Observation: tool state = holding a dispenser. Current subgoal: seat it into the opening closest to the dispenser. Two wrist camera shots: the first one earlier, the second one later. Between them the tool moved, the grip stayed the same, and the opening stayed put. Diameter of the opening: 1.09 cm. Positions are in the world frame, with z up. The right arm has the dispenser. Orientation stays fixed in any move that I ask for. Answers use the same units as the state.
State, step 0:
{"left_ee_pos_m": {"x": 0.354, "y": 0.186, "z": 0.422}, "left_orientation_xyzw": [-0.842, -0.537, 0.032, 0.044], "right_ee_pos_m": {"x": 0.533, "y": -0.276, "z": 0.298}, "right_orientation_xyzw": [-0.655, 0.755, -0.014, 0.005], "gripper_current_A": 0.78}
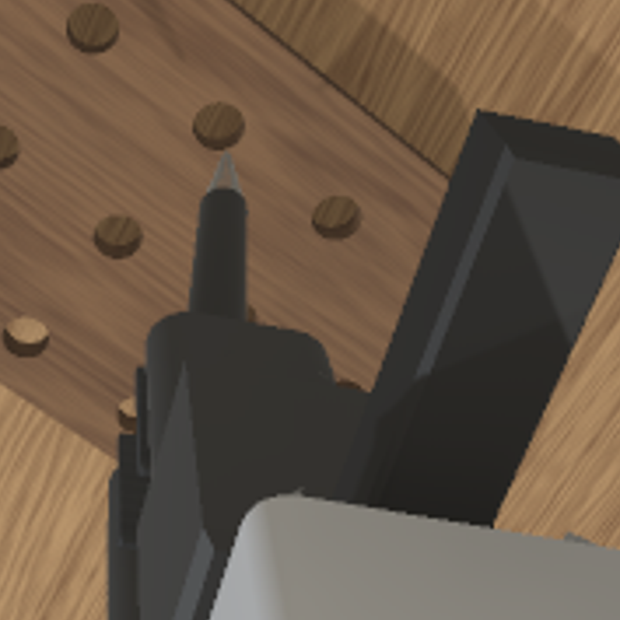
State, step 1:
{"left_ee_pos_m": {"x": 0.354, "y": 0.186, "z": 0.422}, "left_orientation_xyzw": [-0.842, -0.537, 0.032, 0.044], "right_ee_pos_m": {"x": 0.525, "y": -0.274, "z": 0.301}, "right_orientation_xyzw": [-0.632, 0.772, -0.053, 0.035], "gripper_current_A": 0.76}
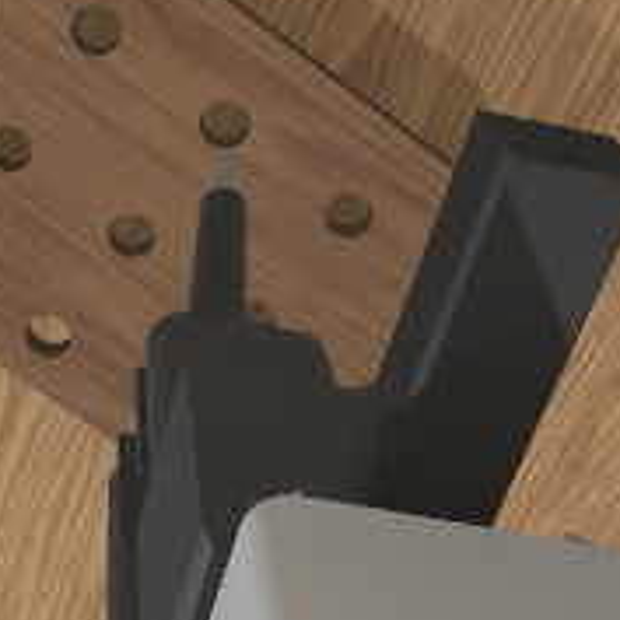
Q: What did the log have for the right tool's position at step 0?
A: {"x": 0.533, "y": -0.276, "z": 0.298}
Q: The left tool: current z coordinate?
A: 0.422
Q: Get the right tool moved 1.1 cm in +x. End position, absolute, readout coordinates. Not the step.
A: {"x": 0.536, "y": -0.274, "z": 0.301}
